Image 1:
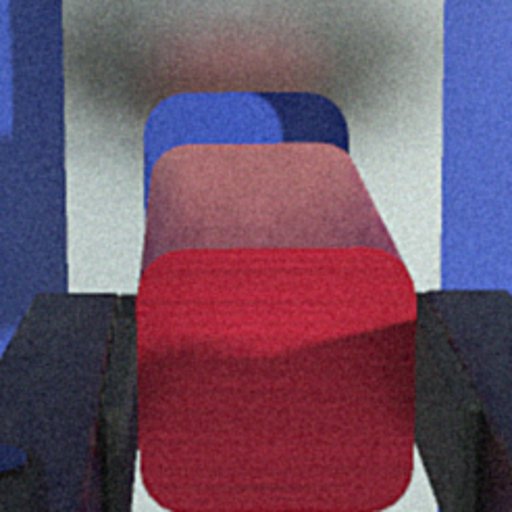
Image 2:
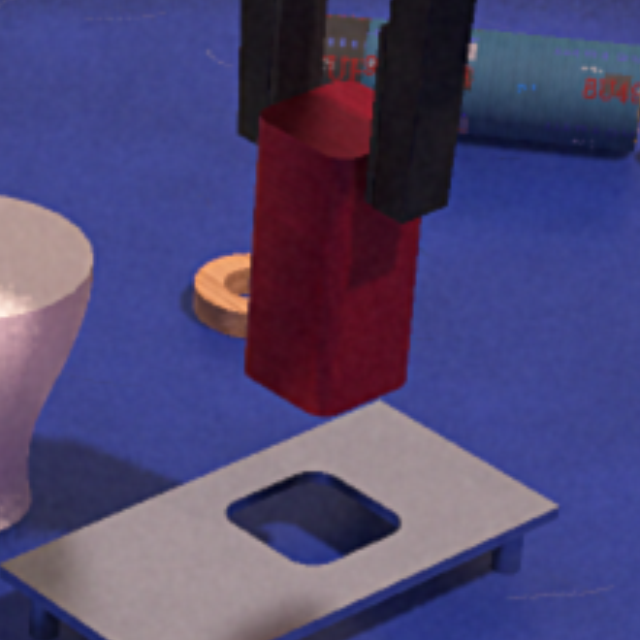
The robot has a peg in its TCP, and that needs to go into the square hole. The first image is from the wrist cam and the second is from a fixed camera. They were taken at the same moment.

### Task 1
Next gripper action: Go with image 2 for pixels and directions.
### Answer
It's lined up and straight, so guide it straight in.
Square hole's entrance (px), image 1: (246, 194)
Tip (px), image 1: (254, 246)
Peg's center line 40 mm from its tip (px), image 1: (272, 361)
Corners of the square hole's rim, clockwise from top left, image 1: (142, 93), (349, 91), (348, 293), (145, 295)
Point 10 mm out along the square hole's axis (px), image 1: (249, 211)
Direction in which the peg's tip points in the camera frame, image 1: [0.02, -0.17, 0.99]
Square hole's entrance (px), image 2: (313, 517)
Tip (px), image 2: (325, 375)
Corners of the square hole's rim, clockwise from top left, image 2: (212, 510), (317, 464), (415, 524), (309, 572)
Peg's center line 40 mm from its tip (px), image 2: (342, 152)
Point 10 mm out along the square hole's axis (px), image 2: (317, 466)
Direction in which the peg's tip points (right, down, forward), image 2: [-0.01, 0.80, 0.60]
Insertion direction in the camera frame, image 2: [-0.02, 0.80, 0.60]
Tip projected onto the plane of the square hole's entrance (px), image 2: (313, 517)
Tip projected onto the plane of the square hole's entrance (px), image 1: (246, 193)
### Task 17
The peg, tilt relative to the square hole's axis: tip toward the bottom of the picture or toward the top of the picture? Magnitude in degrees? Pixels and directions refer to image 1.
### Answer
Up, 0.1 degrees
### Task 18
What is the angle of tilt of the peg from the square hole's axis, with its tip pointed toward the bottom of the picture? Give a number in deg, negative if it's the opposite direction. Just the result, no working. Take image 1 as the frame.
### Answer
-0.1
